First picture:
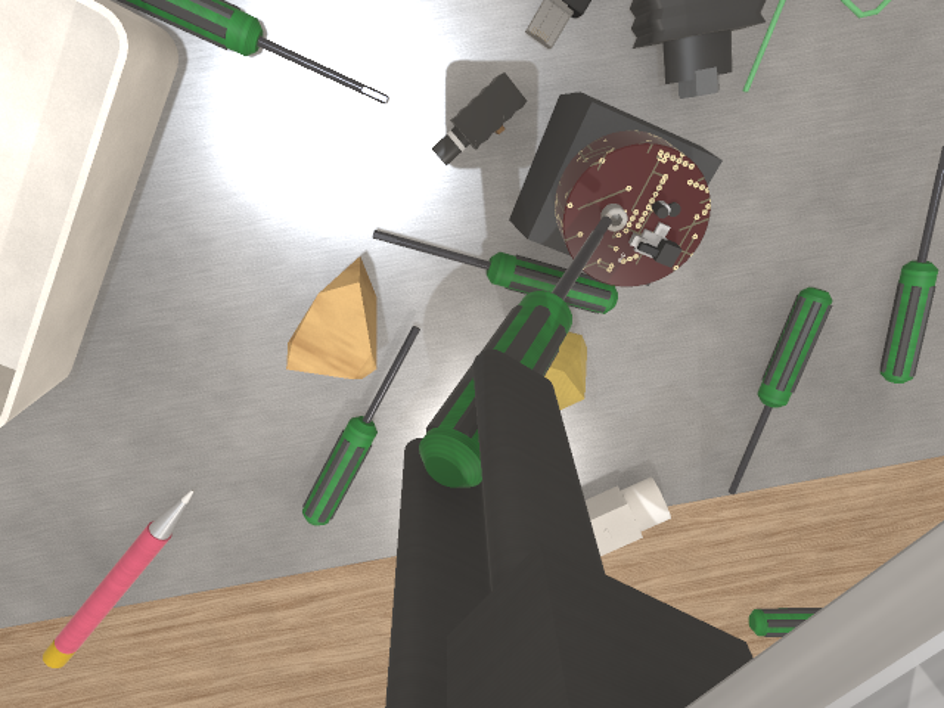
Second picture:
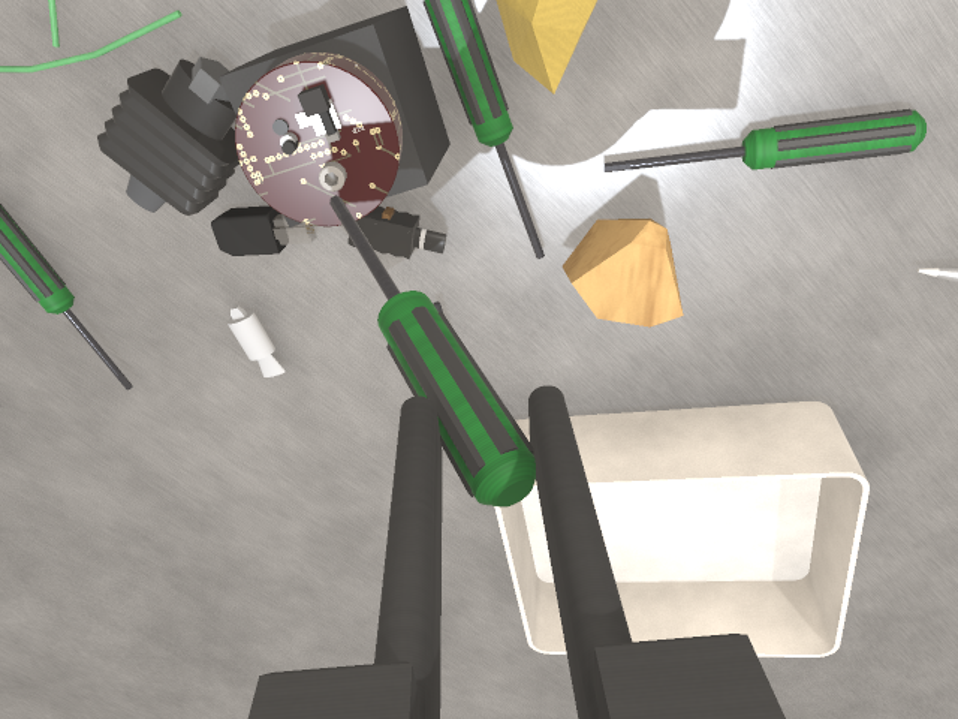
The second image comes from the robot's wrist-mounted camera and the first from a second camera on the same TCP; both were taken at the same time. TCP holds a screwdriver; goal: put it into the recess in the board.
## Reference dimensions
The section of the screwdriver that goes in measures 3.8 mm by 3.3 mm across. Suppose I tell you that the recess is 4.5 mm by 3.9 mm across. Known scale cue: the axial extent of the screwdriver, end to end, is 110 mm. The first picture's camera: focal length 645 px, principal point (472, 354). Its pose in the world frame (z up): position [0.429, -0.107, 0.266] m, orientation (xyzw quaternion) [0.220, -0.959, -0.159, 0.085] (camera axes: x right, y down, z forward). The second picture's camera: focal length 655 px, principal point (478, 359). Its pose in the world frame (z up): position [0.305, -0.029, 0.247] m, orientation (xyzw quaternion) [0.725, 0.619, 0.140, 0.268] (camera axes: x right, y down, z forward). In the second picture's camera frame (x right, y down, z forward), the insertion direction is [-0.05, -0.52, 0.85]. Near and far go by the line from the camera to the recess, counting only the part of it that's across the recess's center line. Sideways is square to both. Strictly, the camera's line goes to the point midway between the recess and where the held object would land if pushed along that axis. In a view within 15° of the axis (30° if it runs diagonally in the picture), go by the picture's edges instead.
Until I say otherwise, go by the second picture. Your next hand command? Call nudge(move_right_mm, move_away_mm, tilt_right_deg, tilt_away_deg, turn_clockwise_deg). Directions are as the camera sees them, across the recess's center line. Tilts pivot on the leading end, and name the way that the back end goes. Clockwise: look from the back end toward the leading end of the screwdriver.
nudge(-3.5, -3.3, -29, -1, -1)
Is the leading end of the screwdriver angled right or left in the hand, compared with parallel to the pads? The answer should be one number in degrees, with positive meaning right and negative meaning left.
-23
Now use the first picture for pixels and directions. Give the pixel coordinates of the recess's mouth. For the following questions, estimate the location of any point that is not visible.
(616, 220)
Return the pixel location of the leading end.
(606, 220)
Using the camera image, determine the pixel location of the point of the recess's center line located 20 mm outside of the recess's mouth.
(630, 242)
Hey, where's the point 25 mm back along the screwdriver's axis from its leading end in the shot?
(581, 259)
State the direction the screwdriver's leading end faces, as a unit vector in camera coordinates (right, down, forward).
[0.43, -0.58, 0.69]
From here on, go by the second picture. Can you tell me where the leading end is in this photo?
(335, 200)
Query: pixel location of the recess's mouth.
(331, 179)
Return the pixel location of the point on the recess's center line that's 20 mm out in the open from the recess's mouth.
(320, 200)
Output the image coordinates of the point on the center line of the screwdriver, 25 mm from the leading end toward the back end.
(364, 247)
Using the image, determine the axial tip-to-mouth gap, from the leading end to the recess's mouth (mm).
5.7
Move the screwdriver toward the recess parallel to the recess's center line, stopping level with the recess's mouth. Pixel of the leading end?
(337, 194)
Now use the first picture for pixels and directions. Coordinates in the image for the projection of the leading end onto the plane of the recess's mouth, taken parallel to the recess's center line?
(602, 215)
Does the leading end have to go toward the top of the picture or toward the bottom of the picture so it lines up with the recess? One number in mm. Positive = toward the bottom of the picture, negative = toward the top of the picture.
1.8
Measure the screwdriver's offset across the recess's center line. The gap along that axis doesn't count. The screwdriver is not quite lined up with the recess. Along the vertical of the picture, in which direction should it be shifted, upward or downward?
Downward
